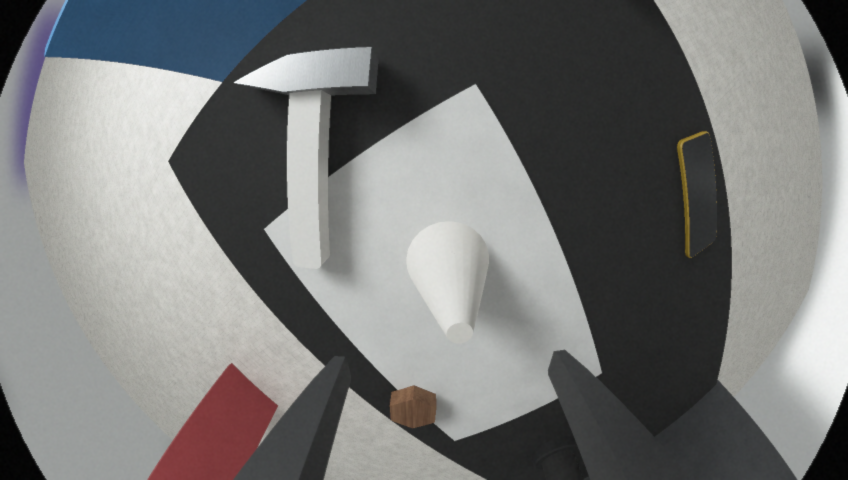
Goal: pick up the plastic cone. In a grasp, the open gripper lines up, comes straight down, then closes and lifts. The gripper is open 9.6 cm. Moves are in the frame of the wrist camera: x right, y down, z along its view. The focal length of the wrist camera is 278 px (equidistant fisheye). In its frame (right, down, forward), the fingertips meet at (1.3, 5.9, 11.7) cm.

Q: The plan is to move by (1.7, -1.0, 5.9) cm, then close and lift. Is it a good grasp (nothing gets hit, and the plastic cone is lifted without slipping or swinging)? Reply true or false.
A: true

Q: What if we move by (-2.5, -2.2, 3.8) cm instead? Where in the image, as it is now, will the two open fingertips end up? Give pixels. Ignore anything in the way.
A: (322, 302) and (486, 303)

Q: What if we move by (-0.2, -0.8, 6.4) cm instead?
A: (369, 315) and (510, 313)

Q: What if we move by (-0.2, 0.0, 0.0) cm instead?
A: (344, 366) and (546, 361)

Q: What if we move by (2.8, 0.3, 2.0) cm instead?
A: (411, 357) and (578, 345)

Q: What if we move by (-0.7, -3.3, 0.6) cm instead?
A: (334, 296) and (539, 294)

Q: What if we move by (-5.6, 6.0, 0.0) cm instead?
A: (270, 440) and (433, 461)

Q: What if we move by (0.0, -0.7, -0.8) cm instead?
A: (342, 361) and (558, 354)

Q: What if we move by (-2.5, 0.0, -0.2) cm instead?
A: (299, 363) and (503, 368)
